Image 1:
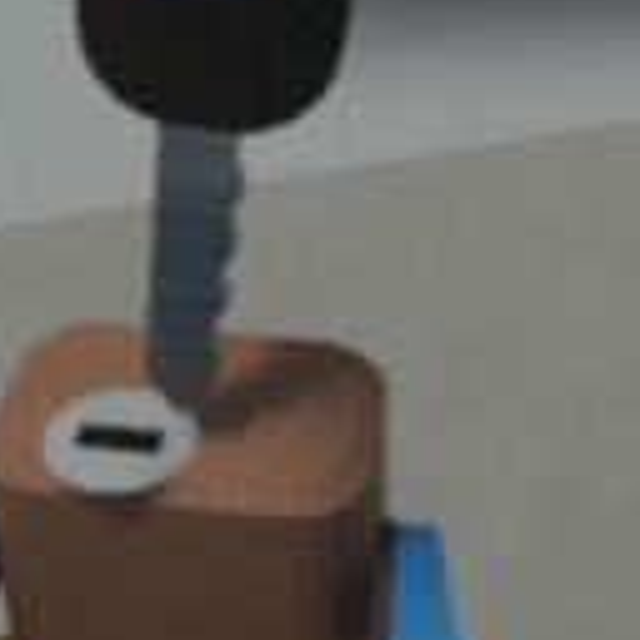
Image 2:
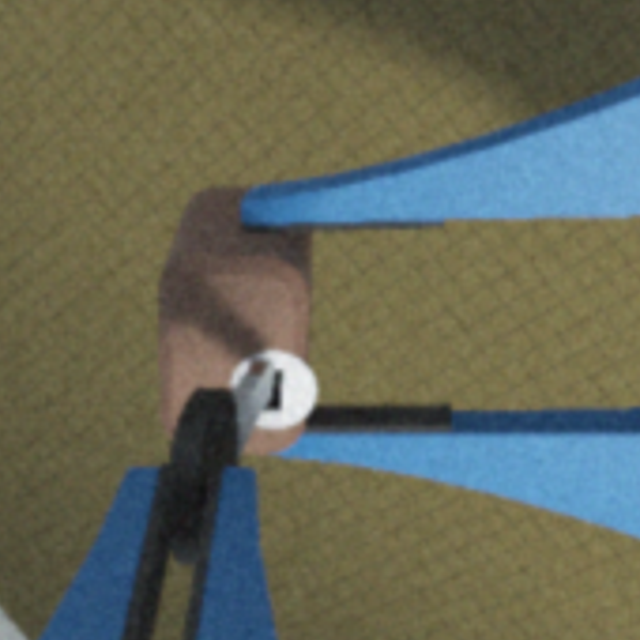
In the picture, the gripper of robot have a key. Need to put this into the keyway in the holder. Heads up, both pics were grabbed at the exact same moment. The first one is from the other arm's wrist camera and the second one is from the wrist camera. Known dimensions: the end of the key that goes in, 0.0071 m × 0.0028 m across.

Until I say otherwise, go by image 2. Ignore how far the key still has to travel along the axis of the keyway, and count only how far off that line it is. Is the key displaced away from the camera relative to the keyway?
No
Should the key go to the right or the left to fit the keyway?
It should go to the right.
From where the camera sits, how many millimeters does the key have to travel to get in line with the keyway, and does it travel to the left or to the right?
2 mm, to the right
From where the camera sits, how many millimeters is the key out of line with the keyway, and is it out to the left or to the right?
2 mm, to the left
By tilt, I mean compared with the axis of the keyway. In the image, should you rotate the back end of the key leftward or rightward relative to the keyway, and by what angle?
Rightward, 9°
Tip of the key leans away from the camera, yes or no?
Yes
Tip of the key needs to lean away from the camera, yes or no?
No
